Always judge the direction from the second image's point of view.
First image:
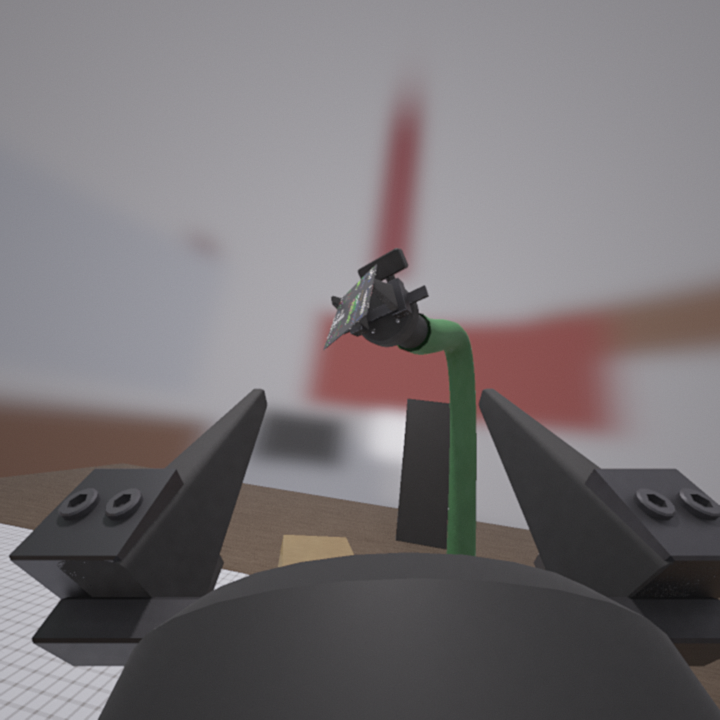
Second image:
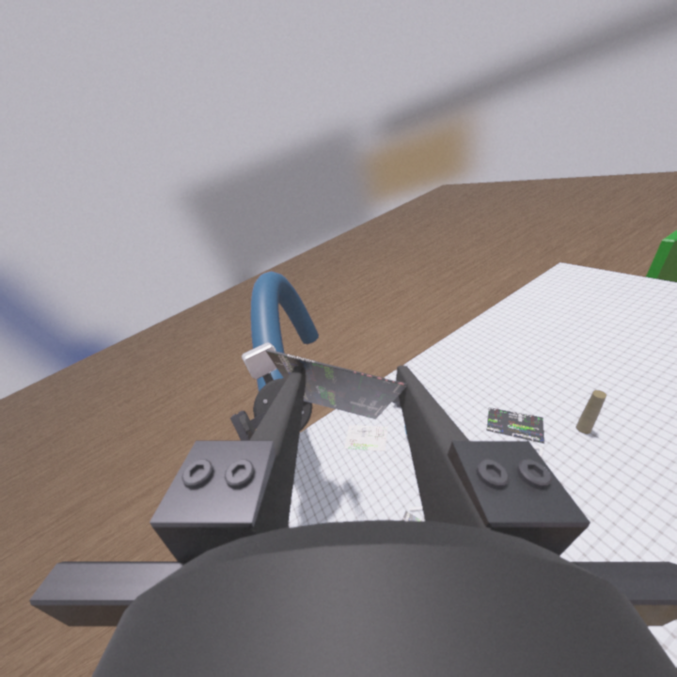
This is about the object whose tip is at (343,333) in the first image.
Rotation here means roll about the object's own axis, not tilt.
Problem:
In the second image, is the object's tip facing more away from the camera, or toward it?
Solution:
Away
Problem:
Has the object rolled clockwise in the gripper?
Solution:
Yes
